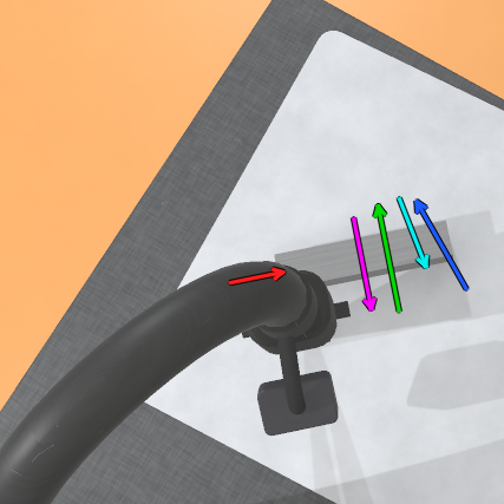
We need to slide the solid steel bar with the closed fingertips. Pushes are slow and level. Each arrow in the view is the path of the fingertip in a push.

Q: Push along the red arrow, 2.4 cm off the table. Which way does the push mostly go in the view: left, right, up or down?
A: right

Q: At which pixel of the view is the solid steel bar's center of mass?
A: (364, 257)

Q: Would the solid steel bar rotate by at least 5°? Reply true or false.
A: false
